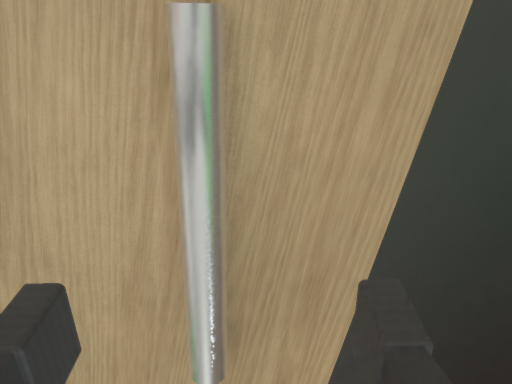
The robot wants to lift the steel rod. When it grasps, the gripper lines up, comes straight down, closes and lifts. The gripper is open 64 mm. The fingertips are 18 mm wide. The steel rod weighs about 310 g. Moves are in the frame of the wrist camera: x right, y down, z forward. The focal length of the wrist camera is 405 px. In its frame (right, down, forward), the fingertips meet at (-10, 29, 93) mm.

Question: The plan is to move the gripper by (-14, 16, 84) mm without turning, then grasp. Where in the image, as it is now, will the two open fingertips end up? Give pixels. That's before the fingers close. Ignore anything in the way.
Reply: (129, 294) and (275, 292)

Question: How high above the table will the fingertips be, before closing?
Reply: 6 mm

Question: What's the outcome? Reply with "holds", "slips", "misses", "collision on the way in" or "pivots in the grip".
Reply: holds

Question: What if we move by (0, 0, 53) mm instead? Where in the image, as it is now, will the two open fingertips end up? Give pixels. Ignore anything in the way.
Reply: (140, 272) and (318, 270)

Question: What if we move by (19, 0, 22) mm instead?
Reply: (175, 294) and (401, 291)

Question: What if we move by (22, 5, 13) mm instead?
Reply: (182, 322) and (426, 320)

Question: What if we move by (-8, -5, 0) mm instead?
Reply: (38, 295) and (317, 292)
